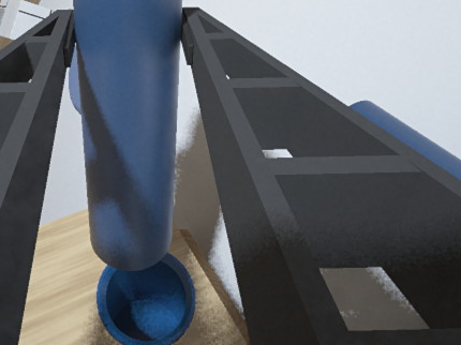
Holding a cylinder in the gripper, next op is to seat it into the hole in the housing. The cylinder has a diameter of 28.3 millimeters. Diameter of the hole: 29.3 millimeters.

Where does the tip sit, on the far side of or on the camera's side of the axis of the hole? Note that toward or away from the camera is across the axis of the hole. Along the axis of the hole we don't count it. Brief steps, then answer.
Tip at (130,232), hole at (145,292)
Gap along the axis ≈ 25.8 mm
Pushed straight in, it lands at (131,277)
Its miss has a component of 14.8 px away from the camera
Scale that way ≈ 2.75 px/mm
Offset = 14.8 / 2.75 = 5.4 mm
=> far side

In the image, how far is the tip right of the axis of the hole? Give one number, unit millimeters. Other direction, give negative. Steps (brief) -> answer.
Tip at (130,232), hole at (145,292)
Gap along the axis ≈ 25.8 mm
Pushed straight in, it lands at (131,277)
Its miss has a component of 13.8 px left
Scale that way ≈ 2.71 px/mm
Offset = 13.8 / 2.71 = 5.1 mm
=> -5.1

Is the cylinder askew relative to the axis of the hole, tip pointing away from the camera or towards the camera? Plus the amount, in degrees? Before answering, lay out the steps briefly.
Tip at (130,232)
50 mm back along its center line: (129,113)
If it were straight, that would be at (128,118)
The difference has a component of 4.7 px away from the camera
At about 2.22 px/mm, that's 4.7 / 2.22 = 2.1 mm
Its rear end leans asin(2.1 / 50) = 2° that way, so its tip points towards the camera
=> 2° towards

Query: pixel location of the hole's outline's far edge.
(144,254)

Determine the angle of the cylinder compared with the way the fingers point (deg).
92

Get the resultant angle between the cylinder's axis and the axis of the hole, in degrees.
2
